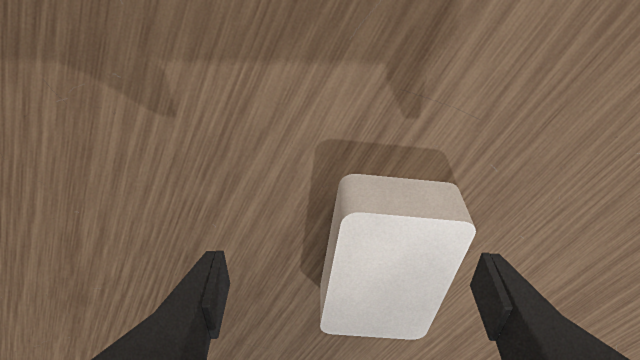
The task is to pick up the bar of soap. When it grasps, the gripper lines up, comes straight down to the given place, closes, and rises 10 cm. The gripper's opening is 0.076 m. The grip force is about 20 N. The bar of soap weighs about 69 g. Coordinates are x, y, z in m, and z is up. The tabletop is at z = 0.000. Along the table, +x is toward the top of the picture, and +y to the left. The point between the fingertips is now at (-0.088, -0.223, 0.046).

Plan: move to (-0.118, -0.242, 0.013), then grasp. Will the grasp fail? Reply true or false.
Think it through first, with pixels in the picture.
Open fingertips: (297, 253) and (479, 254)
Their height above the table: 0.013 m
Way in: clear.
The fingers overlap it by 0.009 m from their tips.
Width at the pads: 0.050 m
Once gripped, the pads press on it about 5° from head-on.
Weight: about 69 g
Center of mass: (385, 264), 0.009 m horizontally from the middle of where it's gripped
The pads can hold that.
Answer: false
